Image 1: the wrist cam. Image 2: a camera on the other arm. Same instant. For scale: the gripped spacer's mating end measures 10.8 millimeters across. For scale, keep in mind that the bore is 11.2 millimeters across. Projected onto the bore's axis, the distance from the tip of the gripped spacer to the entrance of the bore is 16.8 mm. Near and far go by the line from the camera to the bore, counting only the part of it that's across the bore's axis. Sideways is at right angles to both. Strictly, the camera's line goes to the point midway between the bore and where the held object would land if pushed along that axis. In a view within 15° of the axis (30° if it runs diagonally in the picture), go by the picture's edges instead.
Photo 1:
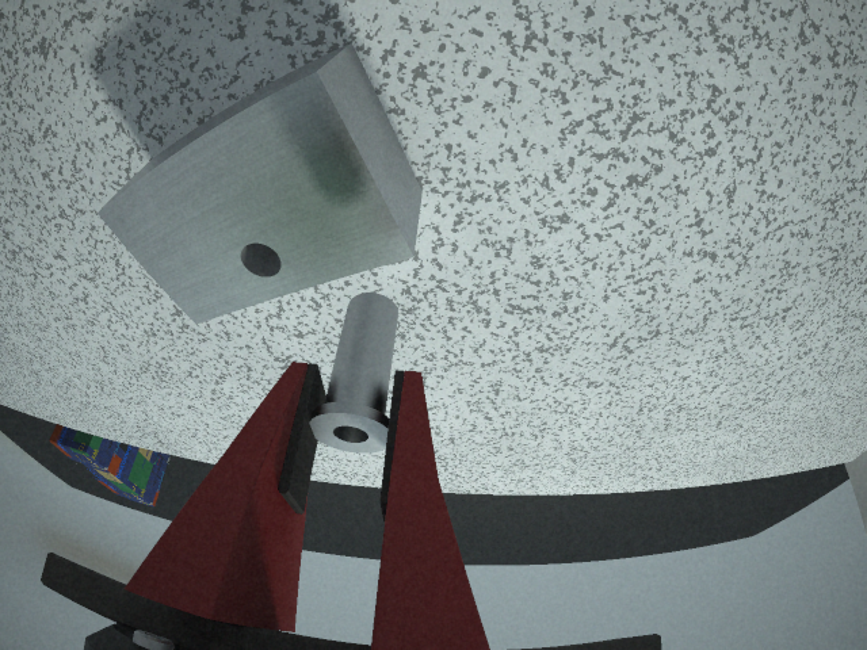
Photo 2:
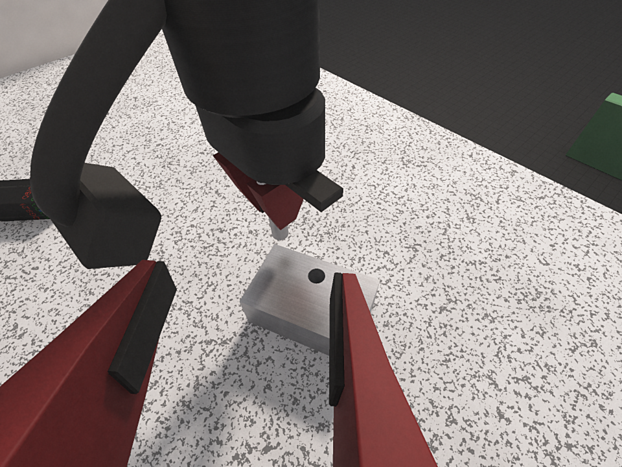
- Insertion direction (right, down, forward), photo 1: [0.04, -0.74, 0.67]
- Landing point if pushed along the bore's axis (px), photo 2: (282, 248)
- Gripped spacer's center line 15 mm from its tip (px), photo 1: (362, 368)
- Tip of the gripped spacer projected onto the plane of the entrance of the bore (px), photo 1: (383, 260)
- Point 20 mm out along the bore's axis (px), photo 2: (315, 258)
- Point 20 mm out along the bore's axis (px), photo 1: (232, 318)
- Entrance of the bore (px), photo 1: (260, 260)
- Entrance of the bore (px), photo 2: (316, 275)
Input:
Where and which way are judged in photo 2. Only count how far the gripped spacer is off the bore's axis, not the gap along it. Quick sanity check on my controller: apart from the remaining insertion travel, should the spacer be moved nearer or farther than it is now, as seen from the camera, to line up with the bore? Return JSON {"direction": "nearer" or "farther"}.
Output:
{"direction": "nearer"}
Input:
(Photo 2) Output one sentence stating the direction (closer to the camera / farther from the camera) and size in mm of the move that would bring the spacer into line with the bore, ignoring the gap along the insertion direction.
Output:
Move it 24.6 mm closer to the camera.
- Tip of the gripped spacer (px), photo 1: (373, 311)
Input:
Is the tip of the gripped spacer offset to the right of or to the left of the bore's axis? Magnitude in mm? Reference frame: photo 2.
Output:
20.2 mm left
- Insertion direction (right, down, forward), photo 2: [0.03, 0.61, 0.79]
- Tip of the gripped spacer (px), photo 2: (280, 233)
